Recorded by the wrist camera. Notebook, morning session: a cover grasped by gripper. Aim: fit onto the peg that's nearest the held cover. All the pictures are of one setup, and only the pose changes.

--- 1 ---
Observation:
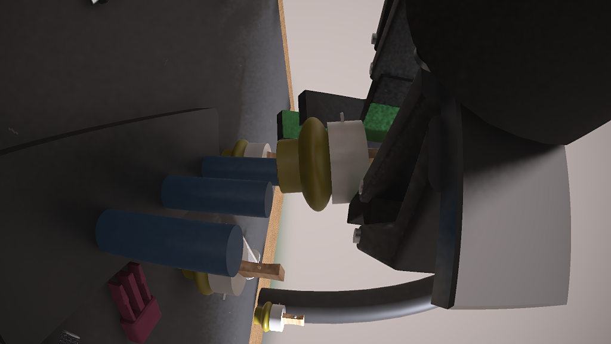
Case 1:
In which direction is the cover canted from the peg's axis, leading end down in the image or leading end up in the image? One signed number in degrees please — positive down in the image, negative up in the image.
7

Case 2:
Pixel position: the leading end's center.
(280, 166)

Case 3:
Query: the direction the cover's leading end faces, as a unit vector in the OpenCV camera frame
[-1.00, 0.07, 0.06]

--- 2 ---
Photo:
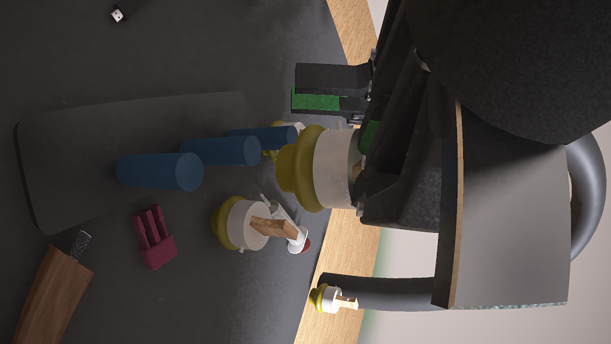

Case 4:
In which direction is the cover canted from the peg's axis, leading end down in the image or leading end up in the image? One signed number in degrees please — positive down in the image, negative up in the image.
0

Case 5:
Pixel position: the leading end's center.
(287, 168)

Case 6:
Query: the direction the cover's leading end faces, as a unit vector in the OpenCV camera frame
[-0.90, -0.01, 0.44]

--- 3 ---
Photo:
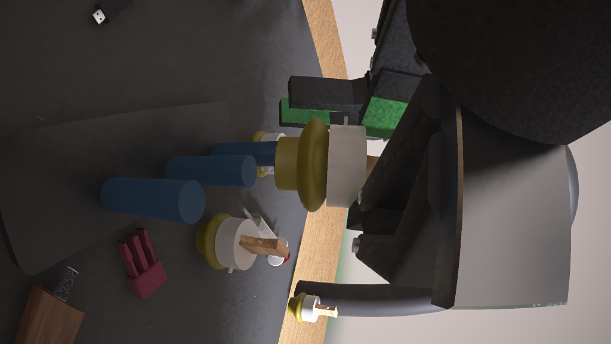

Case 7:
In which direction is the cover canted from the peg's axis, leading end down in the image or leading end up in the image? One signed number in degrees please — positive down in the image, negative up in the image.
-2

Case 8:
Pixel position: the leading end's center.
(279, 163)

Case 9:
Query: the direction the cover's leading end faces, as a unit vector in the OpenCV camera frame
[-0.99, -0.05, 0.10]

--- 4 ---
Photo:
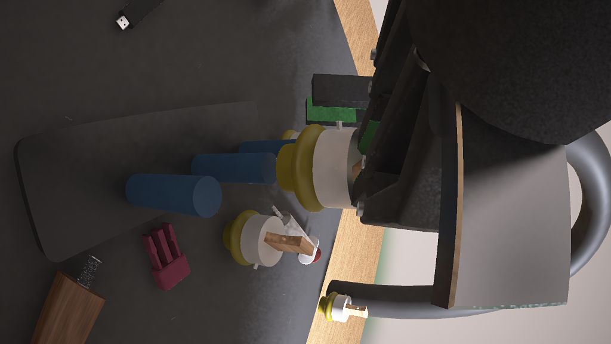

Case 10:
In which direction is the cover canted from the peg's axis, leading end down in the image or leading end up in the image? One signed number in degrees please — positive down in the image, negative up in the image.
0

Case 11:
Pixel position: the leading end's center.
(288, 168)

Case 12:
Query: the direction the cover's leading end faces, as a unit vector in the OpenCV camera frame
[-0.90, -0.02, 0.44]

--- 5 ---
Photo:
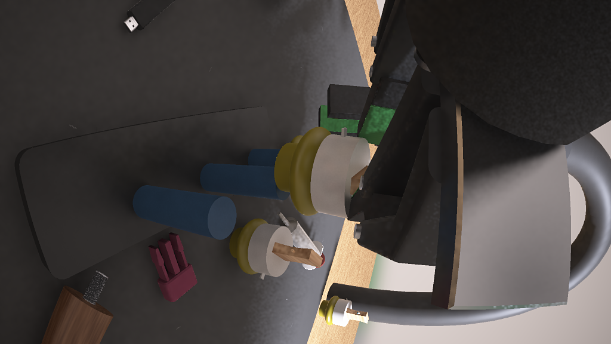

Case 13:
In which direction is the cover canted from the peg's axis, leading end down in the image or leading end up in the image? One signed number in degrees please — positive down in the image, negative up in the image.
-6

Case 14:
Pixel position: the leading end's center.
(287, 166)

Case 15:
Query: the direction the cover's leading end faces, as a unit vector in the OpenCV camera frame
[-0.89, -0.15, 0.43]

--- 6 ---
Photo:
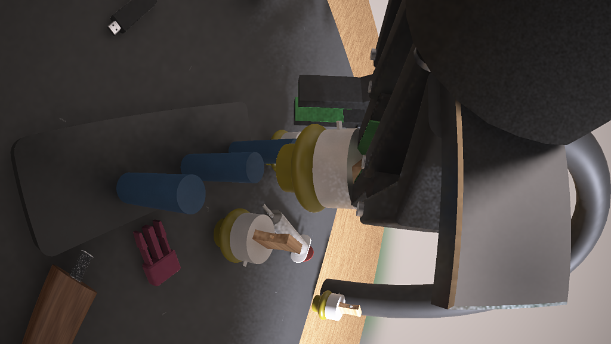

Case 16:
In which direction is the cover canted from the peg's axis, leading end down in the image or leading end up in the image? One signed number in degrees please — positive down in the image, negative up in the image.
0

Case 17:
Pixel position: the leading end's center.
(288, 168)

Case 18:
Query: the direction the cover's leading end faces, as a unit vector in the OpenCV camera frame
[-0.90, -0.02, 0.44]

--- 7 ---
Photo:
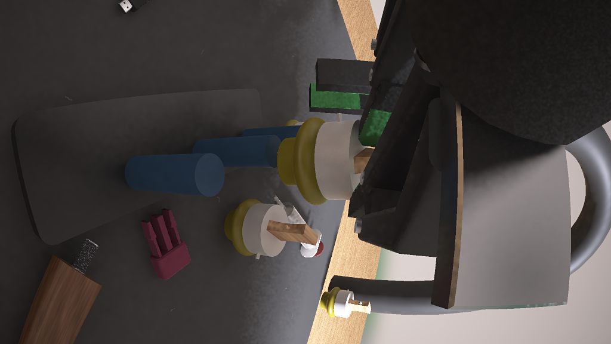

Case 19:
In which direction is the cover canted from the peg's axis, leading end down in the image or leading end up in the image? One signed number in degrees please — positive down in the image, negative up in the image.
1

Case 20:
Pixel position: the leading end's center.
(288, 162)

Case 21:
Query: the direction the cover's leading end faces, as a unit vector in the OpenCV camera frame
[-0.90, 0.01, 0.43]

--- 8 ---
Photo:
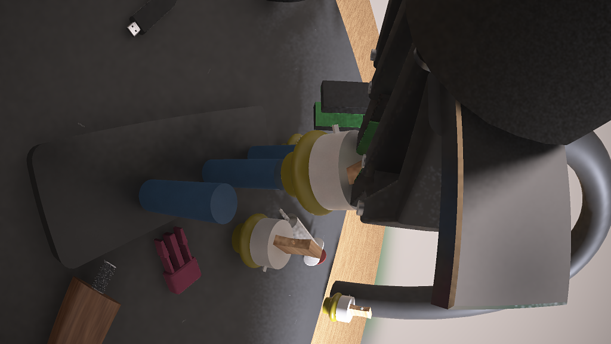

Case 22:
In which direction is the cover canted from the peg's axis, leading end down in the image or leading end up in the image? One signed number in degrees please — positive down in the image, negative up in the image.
4

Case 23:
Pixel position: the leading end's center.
(295, 174)

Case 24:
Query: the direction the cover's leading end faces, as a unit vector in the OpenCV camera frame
[-0.79, 0.06, 0.60]
